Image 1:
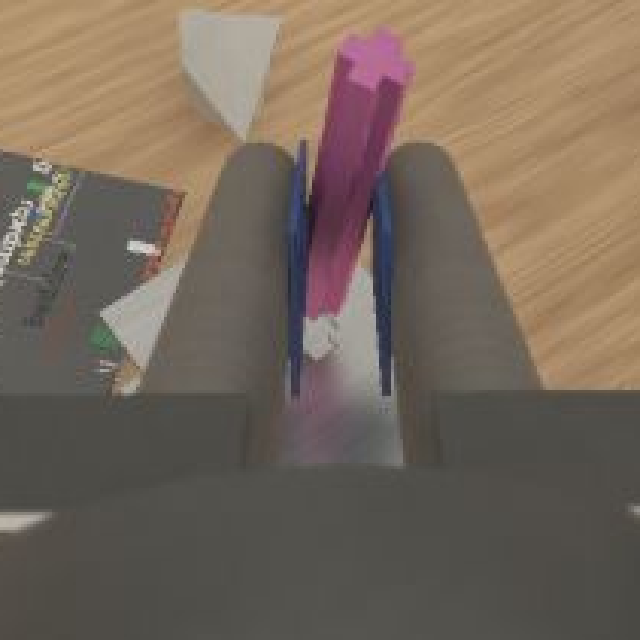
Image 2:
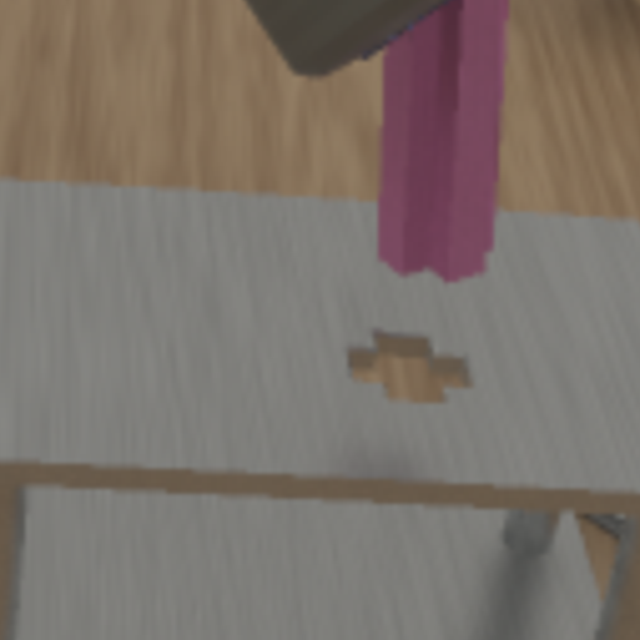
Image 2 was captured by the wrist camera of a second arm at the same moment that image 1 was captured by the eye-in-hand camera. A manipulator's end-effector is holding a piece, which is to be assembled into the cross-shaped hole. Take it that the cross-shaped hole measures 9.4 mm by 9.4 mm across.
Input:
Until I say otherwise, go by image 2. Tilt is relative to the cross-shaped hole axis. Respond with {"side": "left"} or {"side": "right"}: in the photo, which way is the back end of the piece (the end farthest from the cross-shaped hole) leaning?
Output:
{"side": "left"}
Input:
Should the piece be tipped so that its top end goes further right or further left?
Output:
right
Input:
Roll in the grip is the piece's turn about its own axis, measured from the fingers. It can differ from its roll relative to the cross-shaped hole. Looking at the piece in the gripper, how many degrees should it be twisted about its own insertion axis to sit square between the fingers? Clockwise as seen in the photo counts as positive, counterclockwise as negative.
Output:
-26.7°
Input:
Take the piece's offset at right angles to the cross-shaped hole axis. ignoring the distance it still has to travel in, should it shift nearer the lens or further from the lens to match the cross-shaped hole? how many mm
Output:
further from the lens, 1 mm
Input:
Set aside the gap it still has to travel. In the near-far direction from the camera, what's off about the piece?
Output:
It's too near the camera.
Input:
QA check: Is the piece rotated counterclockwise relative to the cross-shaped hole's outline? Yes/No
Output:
Yes
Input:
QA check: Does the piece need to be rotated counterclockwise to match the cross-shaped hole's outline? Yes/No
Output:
No
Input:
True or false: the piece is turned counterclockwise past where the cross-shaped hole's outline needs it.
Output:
True
